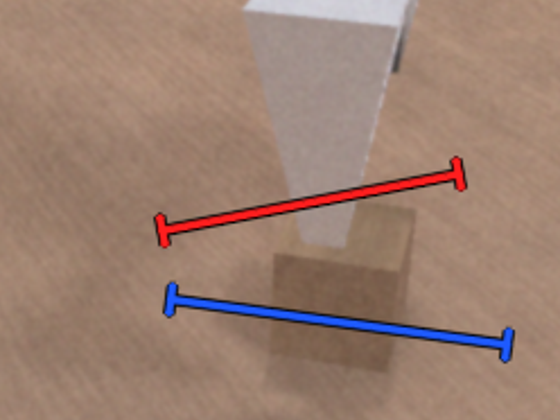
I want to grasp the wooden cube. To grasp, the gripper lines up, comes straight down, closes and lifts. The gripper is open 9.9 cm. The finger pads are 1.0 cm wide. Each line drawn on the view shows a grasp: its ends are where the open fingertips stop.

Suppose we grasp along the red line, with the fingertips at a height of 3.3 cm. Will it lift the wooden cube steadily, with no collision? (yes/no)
no
